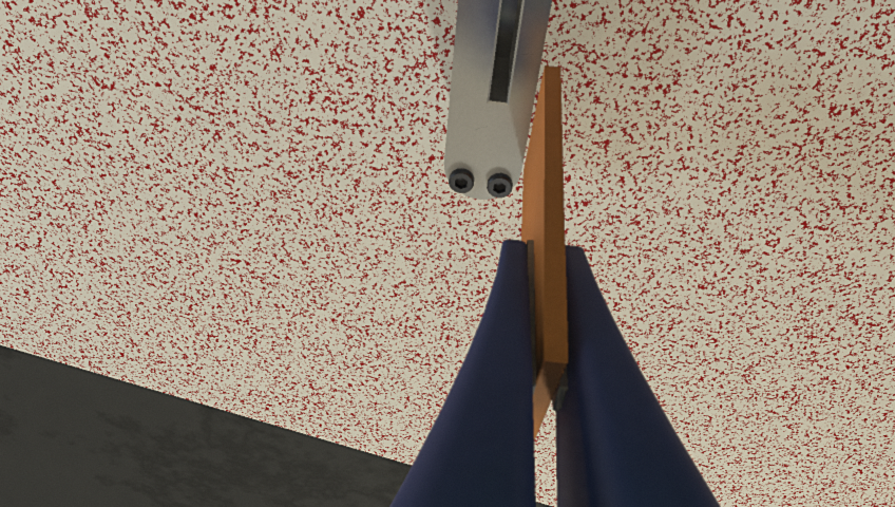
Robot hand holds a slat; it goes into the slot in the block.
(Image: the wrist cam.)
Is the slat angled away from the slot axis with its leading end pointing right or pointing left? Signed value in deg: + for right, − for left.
+0.8

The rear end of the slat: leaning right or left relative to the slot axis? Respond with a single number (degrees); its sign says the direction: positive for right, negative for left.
-0.8

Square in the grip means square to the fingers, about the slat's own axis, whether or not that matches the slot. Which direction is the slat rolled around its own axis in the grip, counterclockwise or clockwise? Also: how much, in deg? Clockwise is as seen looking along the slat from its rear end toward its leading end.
0.3° clockwise

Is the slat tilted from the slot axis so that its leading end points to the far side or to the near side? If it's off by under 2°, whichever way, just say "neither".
near side

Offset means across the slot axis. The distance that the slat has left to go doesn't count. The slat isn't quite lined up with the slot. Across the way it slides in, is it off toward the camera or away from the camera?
away

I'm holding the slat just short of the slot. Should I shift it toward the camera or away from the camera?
I should shift it toward the camera.

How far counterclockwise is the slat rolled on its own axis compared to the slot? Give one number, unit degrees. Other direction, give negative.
+0.4

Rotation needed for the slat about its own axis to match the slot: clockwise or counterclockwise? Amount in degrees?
0.4° clockwise
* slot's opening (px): [507, 35]
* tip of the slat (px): [540, 122]
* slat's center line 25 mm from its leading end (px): [539, 202]
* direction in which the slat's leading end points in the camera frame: [0.10, -0.78, 0.61]
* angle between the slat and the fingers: 8.1°
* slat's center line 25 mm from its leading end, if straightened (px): [542, 180]
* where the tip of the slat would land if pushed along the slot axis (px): [540, 113]
